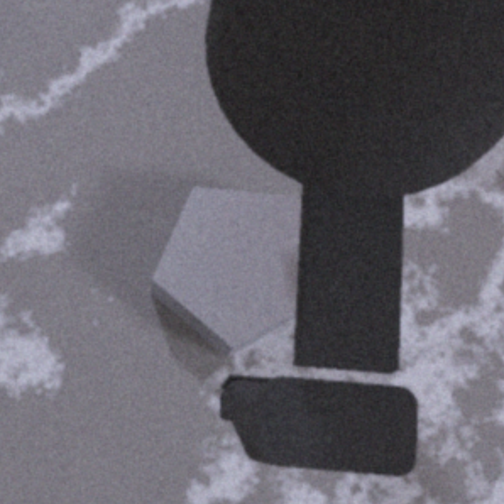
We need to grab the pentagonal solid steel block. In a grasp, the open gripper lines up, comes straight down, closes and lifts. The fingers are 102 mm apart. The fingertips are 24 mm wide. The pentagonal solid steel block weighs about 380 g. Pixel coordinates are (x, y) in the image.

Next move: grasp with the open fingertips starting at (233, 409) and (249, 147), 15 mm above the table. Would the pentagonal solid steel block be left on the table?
No.
